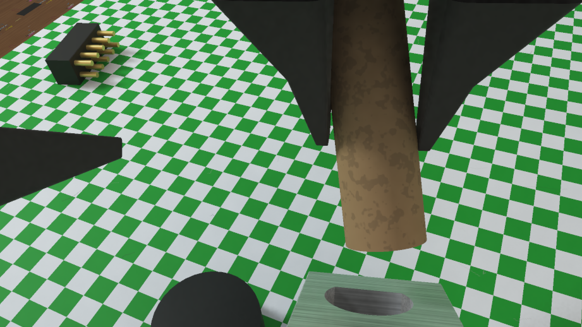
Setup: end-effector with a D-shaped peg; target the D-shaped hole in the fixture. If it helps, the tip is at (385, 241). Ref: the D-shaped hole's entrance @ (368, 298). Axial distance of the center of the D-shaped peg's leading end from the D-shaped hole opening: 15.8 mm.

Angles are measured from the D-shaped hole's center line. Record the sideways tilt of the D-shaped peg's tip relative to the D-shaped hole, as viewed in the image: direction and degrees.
Right, 9°
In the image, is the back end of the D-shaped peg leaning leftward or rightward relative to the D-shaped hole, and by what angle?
Leftward, 9°
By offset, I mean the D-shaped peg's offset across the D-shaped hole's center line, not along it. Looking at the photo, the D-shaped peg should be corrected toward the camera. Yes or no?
Yes
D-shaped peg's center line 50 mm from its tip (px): (368, 71)
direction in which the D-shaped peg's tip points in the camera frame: [0.11, 0.99, 0.06]
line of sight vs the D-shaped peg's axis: 77°
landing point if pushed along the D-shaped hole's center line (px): (382, 293)
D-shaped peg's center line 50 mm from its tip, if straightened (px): (397, 69)
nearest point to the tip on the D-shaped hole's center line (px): (371, 244)
